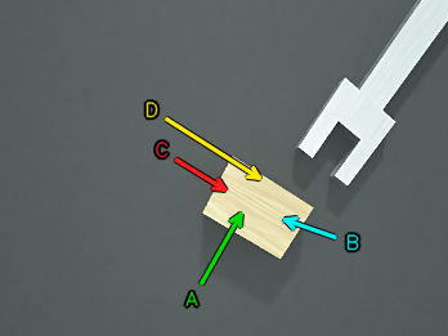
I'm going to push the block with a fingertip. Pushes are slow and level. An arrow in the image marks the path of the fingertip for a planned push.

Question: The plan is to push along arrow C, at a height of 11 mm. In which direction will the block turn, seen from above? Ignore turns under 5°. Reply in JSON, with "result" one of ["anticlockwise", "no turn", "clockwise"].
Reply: {"result": "no turn"}

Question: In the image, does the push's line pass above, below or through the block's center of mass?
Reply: Through it

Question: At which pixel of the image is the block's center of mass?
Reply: (255, 209)

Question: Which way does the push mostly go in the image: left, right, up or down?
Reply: right

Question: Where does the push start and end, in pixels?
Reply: From (176, 159) to (224, 189)
